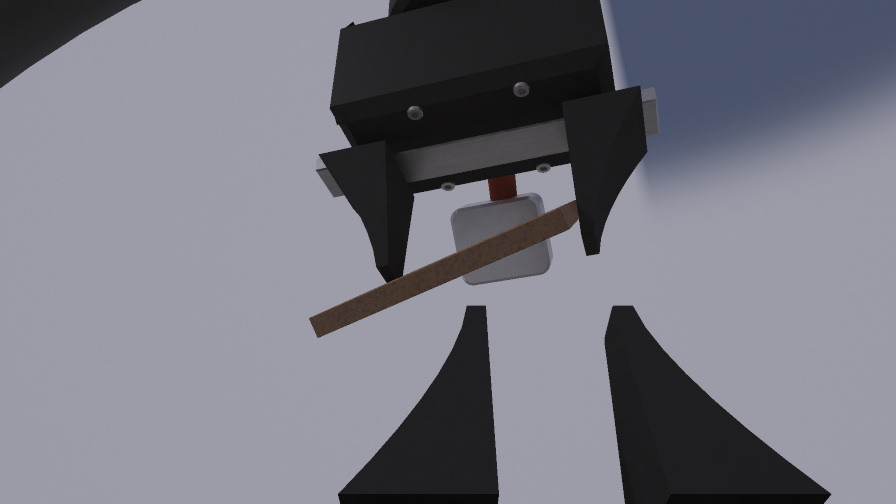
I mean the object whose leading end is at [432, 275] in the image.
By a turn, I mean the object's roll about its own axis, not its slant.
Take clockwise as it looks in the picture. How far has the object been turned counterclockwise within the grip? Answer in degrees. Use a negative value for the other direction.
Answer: +14
